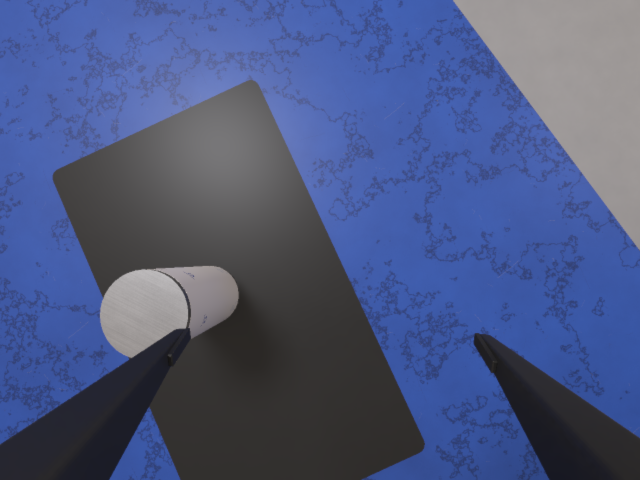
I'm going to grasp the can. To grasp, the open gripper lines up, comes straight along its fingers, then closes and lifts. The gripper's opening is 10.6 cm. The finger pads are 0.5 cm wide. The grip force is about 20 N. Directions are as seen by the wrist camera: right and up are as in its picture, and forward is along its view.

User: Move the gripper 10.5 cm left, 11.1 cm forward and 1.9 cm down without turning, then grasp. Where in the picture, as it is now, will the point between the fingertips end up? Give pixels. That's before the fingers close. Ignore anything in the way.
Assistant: (165, 323)

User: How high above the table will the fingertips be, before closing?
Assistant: 11.1 cm

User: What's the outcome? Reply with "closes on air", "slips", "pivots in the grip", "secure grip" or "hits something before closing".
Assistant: secure grip

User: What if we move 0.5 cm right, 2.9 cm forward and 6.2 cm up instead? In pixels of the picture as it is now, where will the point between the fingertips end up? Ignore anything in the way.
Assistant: (340, 181)

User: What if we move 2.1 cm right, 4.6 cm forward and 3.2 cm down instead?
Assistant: (370, 378)
